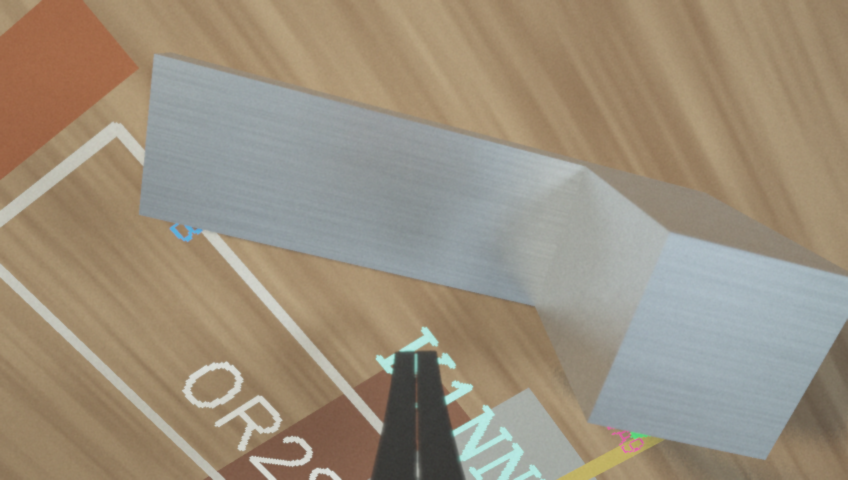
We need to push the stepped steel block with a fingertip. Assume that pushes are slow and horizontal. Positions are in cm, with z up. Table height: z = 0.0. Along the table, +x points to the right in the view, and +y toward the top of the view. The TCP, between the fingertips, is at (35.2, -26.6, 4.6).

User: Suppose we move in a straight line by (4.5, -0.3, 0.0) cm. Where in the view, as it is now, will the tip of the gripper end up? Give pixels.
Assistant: (609, 369)

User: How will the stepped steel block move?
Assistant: It slides, and turns counterclockwise by about 10° (seen from above).
